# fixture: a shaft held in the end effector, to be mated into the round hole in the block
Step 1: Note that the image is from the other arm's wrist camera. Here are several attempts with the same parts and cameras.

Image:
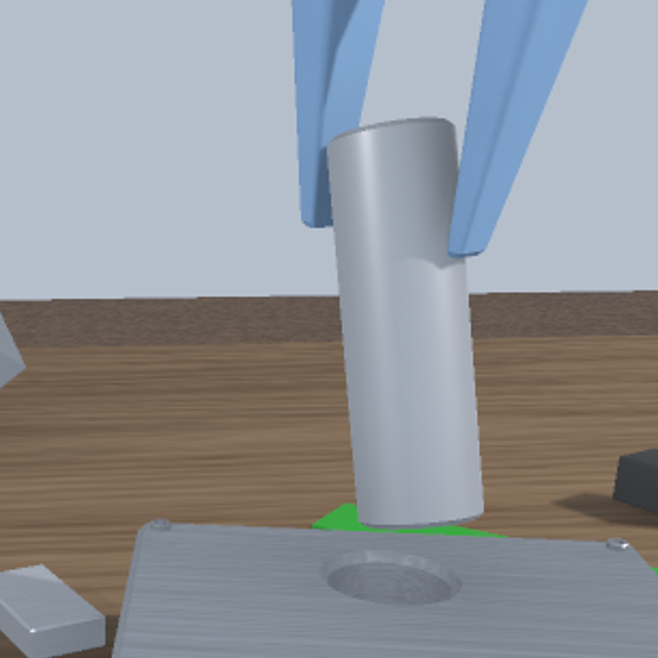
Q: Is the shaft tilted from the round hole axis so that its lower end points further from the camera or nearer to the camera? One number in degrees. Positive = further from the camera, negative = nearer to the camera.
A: -11
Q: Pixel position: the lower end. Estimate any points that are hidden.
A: (420, 520)
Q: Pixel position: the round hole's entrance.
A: (389, 576)

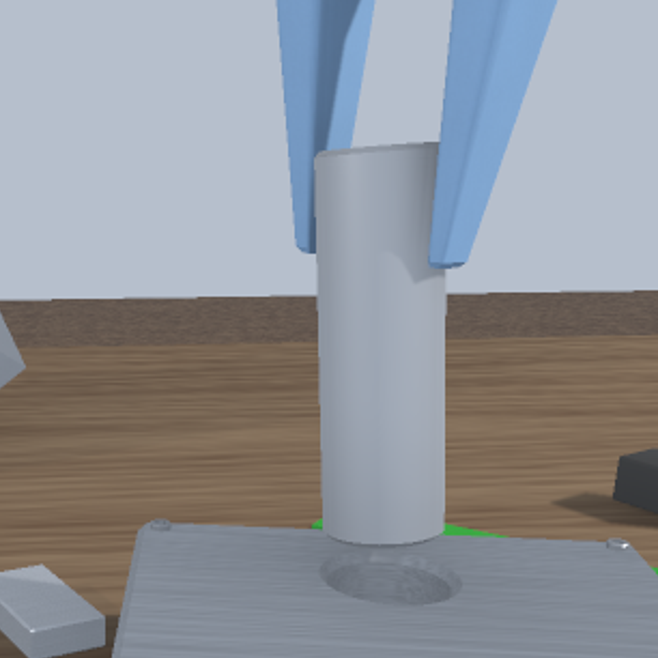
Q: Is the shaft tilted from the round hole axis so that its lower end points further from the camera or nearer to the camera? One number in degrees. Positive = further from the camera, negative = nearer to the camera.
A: -3
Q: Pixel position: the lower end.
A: (382, 532)
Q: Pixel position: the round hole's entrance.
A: (389, 576)

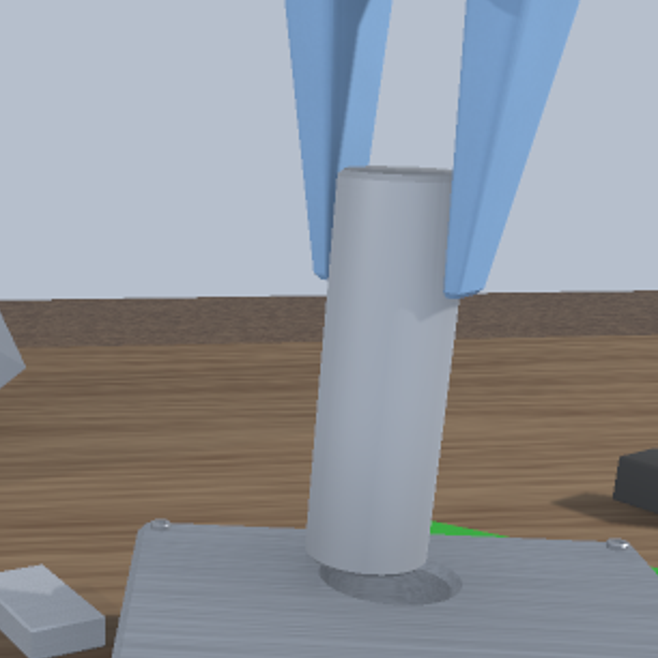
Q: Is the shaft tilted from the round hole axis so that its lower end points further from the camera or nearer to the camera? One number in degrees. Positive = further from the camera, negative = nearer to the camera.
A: 0
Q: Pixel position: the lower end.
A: (364, 556)
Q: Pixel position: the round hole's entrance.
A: (389, 576)

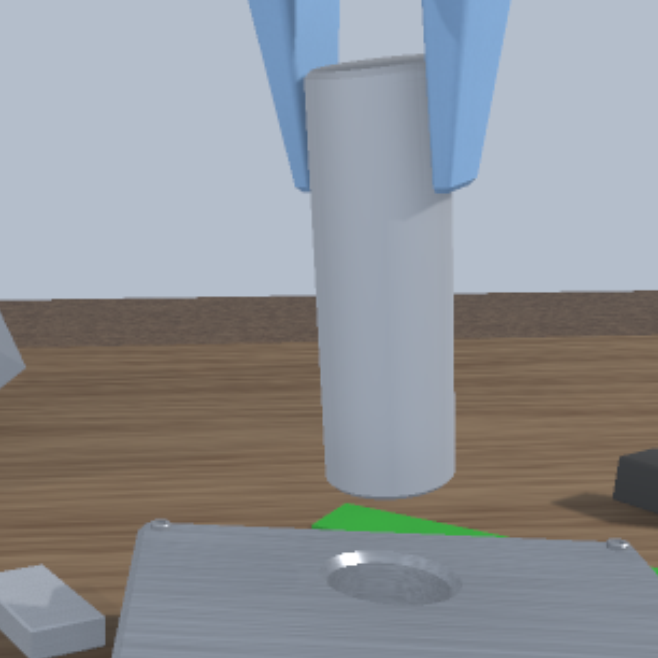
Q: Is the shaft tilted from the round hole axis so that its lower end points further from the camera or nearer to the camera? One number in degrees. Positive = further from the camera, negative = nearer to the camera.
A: 6
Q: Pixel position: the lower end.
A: (389, 476)
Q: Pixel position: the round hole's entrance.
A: (389, 576)

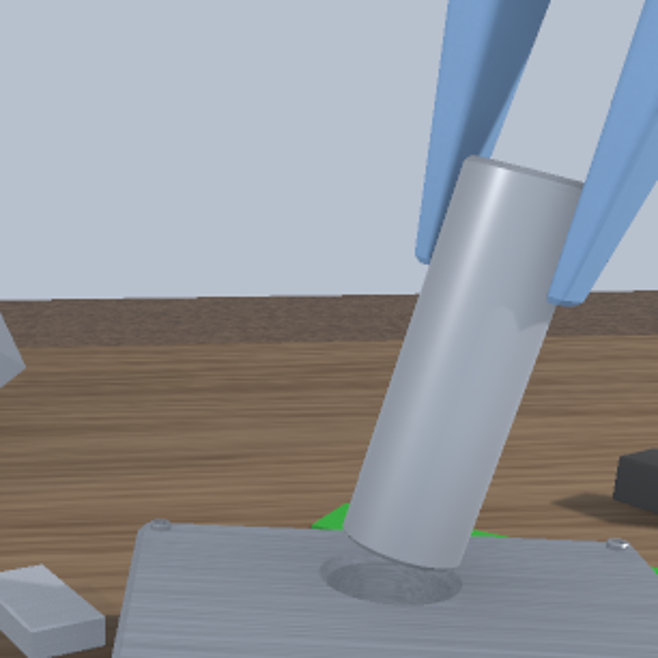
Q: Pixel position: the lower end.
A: (399, 547)
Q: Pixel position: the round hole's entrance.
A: (389, 576)

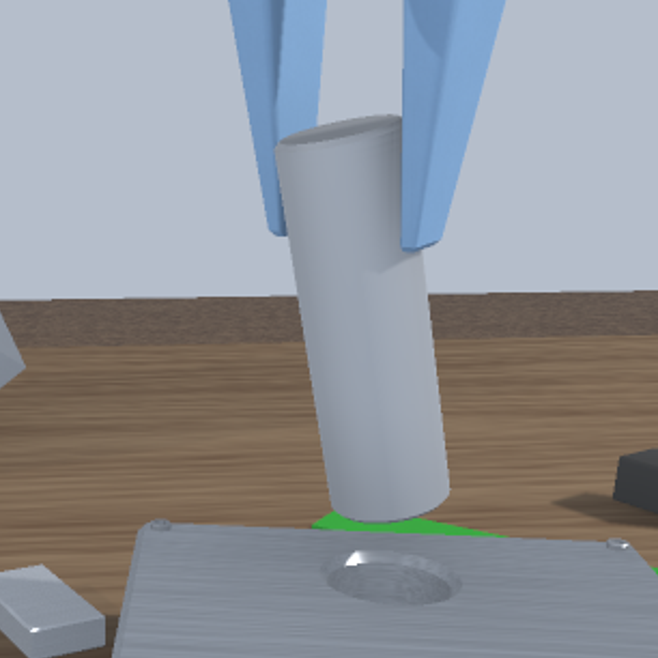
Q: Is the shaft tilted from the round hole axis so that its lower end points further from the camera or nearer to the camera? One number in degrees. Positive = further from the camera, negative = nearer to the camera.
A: 7
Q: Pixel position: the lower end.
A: (390, 499)
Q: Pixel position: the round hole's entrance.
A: (389, 576)

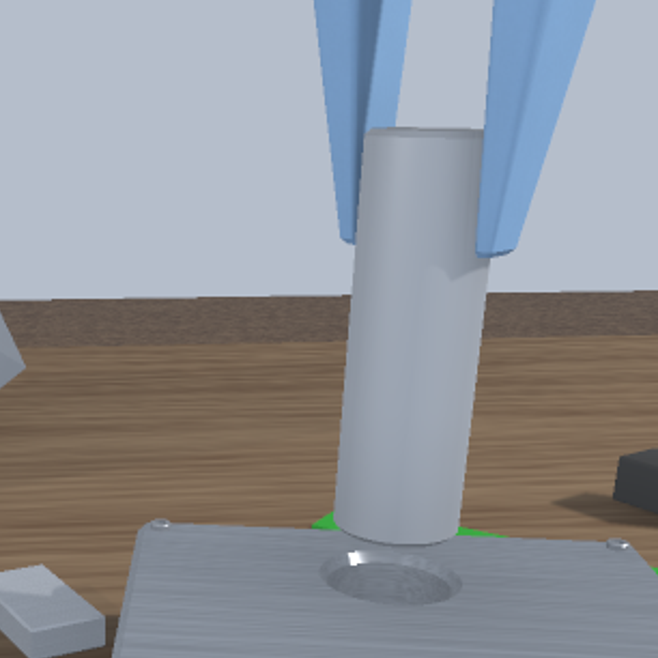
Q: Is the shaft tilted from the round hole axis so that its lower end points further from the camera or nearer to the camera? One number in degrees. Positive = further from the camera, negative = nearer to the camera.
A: 0
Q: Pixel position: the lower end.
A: (394, 527)
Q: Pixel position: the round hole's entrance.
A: (389, 576)

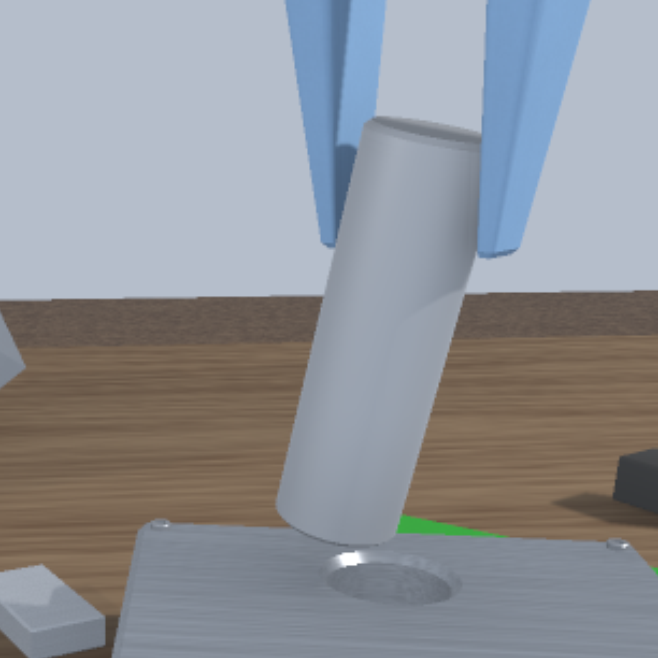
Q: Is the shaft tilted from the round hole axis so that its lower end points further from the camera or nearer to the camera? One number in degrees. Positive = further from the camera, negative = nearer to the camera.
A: 5
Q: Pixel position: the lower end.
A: (334, 520)
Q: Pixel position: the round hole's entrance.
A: (389, 576)
